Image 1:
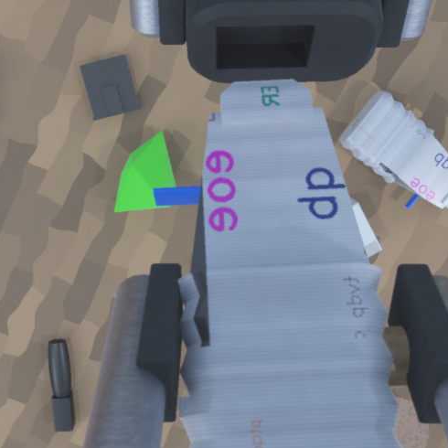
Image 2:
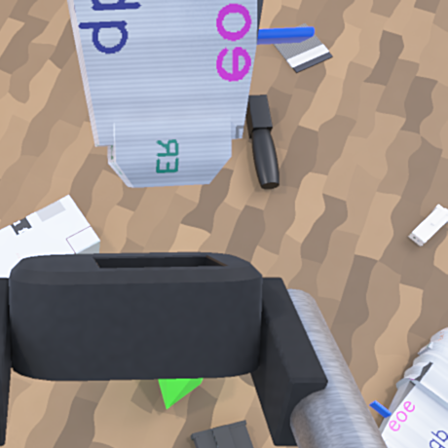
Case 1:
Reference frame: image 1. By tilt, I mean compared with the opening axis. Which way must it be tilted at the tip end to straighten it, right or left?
right
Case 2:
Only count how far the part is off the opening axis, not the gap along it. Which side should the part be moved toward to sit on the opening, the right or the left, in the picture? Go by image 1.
right
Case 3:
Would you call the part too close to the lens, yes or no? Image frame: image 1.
Yes
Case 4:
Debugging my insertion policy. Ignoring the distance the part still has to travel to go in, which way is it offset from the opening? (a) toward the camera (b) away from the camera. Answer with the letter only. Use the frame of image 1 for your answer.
a
